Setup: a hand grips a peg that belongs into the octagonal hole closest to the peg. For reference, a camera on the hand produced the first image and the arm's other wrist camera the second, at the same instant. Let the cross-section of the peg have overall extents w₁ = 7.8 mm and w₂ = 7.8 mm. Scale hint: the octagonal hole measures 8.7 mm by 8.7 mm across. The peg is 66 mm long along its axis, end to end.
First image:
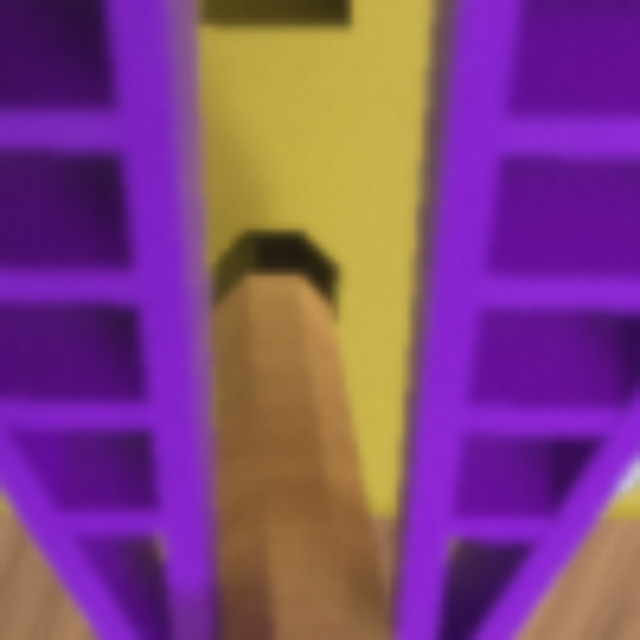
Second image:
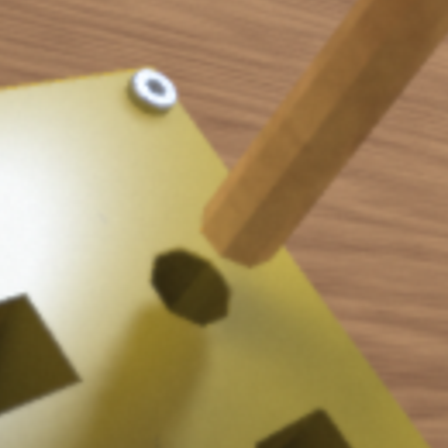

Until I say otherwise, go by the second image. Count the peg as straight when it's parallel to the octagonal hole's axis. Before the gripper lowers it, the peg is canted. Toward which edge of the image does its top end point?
Left
